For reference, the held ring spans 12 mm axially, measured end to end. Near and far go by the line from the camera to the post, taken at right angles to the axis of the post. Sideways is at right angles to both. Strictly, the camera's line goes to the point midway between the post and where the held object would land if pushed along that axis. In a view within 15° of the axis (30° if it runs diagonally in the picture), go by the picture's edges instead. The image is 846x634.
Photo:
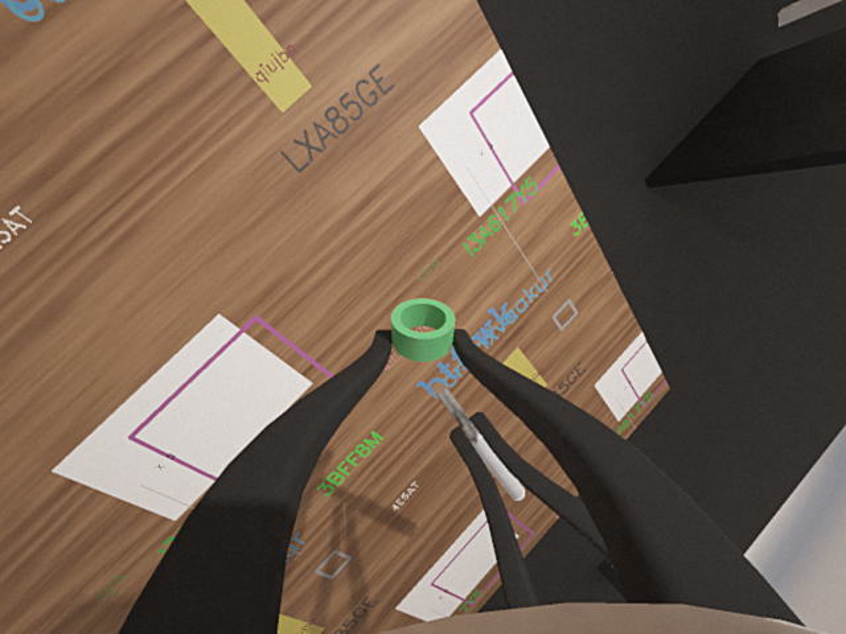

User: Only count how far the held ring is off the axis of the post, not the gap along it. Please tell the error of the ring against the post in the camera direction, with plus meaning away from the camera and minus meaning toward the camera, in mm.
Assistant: +2 mm
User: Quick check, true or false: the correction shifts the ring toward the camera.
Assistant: True
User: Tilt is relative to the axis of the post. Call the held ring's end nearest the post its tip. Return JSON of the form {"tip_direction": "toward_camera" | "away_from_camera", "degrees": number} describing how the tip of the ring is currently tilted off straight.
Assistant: {"tip_direction": "away_from_camera", "degrees": 13}
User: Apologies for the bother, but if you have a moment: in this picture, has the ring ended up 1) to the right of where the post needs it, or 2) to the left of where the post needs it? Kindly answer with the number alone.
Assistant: 1
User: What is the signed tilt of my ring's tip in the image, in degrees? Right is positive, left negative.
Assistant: -26°
